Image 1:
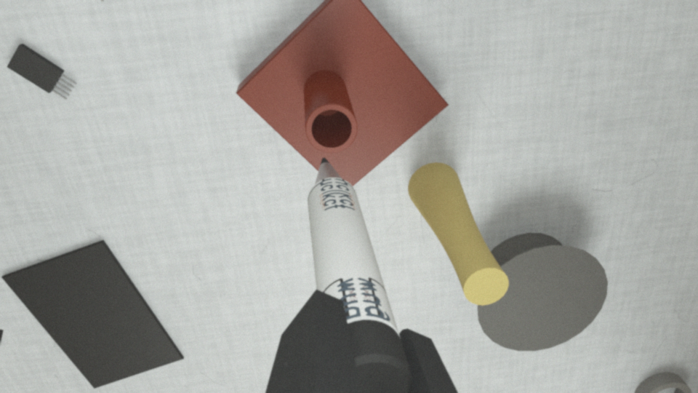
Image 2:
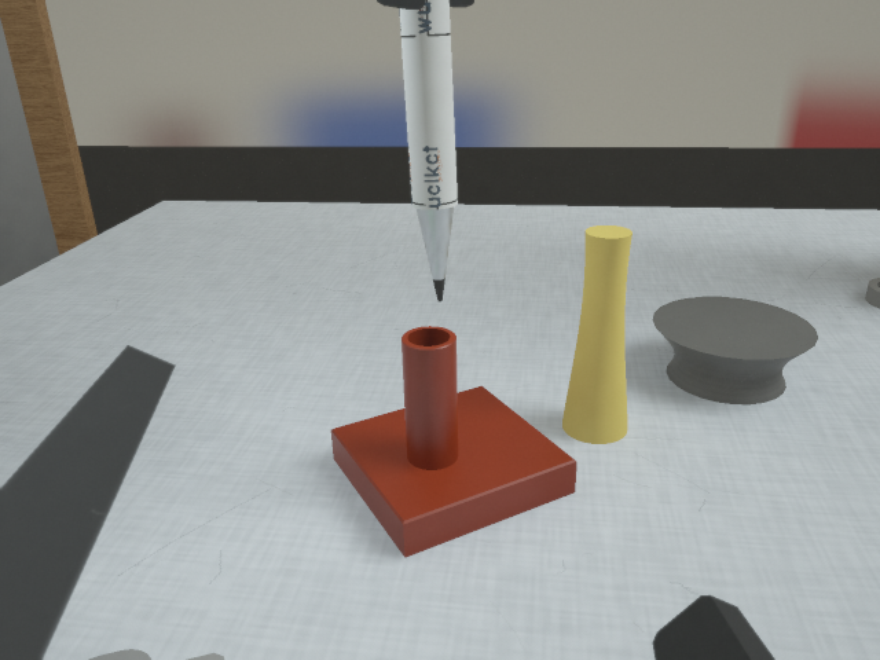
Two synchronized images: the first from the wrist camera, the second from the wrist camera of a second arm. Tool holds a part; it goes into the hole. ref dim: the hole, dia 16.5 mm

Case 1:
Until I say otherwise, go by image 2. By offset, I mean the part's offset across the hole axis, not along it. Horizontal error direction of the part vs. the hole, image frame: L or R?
R
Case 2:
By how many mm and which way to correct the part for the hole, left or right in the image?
5 mm left
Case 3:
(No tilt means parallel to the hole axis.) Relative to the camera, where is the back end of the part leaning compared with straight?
Away from the camera
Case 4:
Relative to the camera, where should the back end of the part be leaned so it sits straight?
Toward the camera
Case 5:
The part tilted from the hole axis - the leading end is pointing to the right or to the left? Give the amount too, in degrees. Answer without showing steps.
Right, 1°
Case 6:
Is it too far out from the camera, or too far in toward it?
Too far in toward the camera, 5 mm.
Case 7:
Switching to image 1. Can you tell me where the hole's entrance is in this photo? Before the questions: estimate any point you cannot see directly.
(331, 129)
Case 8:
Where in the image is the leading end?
(324, 159)
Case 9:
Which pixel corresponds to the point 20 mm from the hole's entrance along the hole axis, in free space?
(334, 147)
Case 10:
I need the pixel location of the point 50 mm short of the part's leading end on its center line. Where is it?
(336, 220)
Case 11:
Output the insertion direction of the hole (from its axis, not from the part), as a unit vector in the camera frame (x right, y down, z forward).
[-0.09, -0.46, 0.88]
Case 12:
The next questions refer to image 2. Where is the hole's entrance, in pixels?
(428, 337)
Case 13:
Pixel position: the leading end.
(440, 301)
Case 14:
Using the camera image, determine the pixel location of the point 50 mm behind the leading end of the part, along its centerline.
(432, 164)
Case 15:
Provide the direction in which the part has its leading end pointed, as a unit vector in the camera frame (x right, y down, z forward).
[0.05, 0.92, 0.38]
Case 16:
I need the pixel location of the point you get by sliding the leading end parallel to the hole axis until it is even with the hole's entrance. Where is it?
(441, 342)
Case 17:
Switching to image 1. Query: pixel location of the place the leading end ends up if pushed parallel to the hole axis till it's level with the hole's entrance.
(322, 142)
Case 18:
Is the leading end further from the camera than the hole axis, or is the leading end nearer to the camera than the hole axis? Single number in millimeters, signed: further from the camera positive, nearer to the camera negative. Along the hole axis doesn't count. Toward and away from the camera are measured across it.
+5
